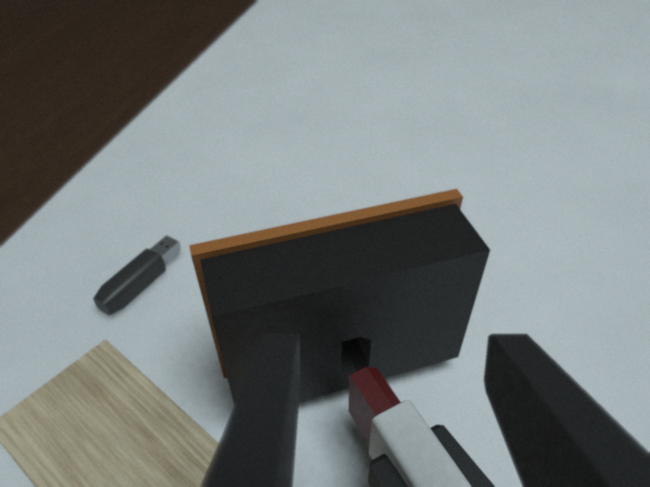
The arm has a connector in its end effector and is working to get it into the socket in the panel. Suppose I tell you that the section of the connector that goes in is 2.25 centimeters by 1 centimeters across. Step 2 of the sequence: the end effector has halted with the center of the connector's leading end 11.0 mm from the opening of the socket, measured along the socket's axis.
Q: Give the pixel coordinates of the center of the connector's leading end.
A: (361, 386)
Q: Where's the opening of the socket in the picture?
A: (355, 357)
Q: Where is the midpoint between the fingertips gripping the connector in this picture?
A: (402, 448)
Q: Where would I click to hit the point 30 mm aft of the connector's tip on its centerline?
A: (415, 468)
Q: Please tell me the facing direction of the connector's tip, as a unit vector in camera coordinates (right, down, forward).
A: [-0.47, -0.62, 0.63]
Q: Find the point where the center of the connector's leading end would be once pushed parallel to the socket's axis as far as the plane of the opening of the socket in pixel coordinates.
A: (350, 358)
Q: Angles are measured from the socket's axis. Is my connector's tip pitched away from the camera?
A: No.
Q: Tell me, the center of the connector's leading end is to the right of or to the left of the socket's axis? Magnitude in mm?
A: left, 2 mm
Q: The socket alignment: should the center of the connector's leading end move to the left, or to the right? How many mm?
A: right, 2 mm
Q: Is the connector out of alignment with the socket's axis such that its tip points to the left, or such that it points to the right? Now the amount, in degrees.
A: left, 11°
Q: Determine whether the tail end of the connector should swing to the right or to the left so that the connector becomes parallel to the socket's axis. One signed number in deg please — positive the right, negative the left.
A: -11
